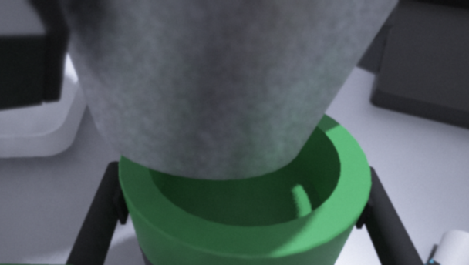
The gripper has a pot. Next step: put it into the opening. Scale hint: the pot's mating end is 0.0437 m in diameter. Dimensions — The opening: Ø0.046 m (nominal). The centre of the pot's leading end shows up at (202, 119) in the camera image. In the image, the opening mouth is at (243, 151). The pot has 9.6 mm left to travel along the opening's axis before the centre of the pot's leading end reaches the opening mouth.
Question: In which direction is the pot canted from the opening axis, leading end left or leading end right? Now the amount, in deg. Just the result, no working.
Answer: 7° left

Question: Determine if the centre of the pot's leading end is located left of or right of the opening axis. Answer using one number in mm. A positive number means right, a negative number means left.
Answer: -9.5

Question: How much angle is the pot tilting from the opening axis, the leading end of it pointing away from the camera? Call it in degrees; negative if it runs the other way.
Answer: -8

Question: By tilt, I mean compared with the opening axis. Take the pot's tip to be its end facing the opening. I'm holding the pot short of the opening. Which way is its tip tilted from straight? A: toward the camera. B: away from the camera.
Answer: A

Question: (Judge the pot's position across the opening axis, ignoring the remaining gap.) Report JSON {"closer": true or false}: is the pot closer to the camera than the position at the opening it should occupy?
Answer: {"closer": true}

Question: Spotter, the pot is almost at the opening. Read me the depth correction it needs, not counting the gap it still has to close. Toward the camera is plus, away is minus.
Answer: -1.3 mm

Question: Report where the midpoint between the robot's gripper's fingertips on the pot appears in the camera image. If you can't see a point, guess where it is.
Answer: (242, 57)

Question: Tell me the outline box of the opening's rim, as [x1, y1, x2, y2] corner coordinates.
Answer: [147, 101, 340, 226]

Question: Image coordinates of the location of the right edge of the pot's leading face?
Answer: (299, 132)

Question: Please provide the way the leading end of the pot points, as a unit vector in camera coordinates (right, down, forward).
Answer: [-0.13, 0.79, 0.60]

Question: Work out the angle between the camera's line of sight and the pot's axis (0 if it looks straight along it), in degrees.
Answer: 64

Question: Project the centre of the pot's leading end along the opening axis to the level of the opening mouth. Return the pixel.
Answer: (203, 153)
